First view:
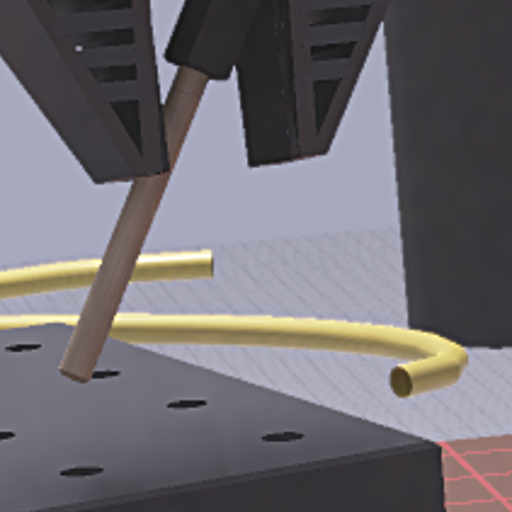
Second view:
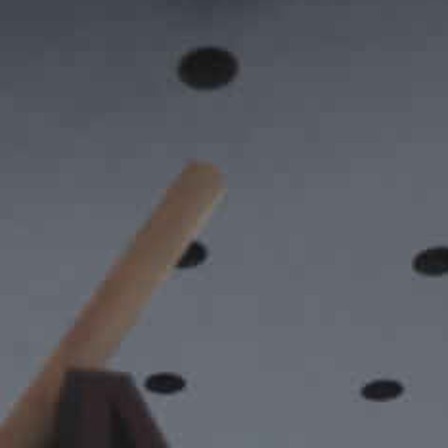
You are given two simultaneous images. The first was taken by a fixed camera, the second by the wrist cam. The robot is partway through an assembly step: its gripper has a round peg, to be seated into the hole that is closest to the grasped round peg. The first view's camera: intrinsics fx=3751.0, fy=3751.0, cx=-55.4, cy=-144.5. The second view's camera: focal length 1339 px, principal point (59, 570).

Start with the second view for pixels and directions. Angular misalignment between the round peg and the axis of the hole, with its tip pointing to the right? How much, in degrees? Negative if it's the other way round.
28.9
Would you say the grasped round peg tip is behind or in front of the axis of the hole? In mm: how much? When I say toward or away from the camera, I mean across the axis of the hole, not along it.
0 mm
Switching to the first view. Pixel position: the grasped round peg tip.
(72, 379)
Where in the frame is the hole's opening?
(81, 471)
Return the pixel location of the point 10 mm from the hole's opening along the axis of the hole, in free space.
(74, 388)
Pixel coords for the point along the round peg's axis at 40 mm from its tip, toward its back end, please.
(195, 69)
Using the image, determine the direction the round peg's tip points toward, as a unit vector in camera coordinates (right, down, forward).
[-0.37, 0.92, -0.14]
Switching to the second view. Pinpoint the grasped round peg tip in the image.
(208, 174)
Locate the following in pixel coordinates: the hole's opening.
(207, 69)
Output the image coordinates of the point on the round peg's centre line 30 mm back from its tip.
(20, 443)
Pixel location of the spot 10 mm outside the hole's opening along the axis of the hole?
(208, 161)
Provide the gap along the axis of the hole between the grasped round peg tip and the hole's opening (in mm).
11 mm
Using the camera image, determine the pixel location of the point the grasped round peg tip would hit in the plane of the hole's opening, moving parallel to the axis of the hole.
(207, 72)
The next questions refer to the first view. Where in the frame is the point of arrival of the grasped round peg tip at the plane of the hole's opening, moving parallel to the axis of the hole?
(80, 471)
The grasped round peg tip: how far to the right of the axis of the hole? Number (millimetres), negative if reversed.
0
